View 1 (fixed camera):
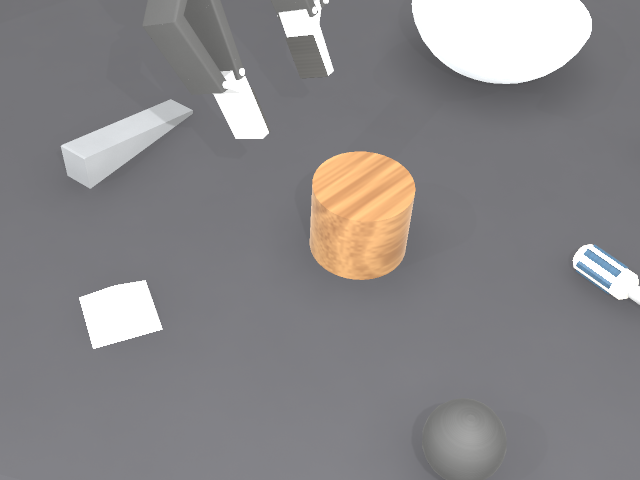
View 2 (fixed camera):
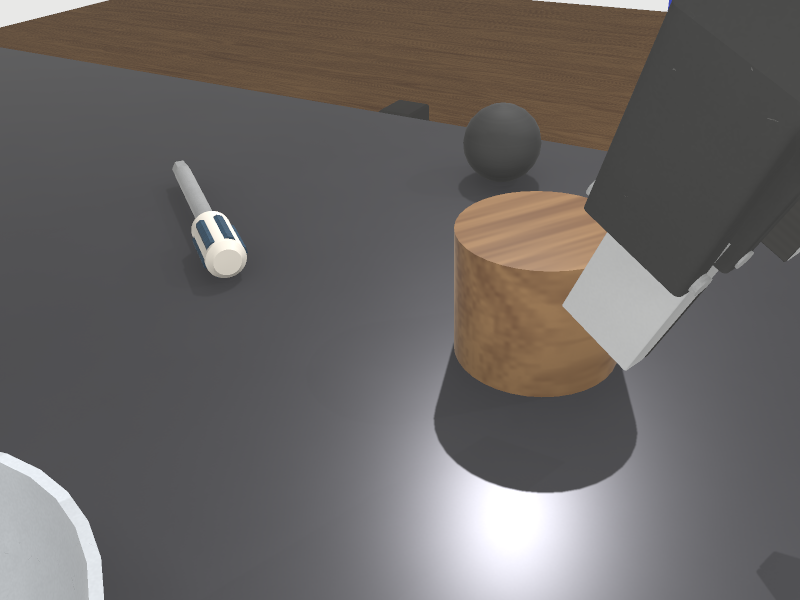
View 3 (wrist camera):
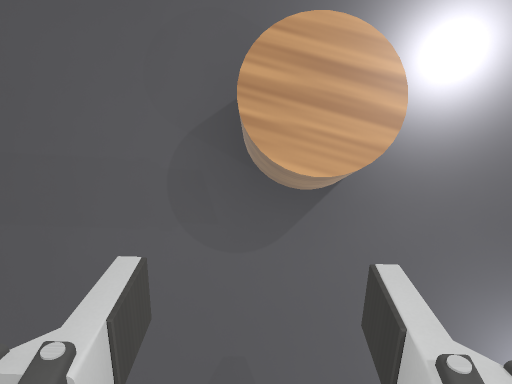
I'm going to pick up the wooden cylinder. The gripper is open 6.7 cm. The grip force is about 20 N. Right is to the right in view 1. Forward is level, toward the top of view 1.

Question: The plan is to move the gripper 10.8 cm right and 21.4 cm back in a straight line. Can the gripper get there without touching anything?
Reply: Yes.
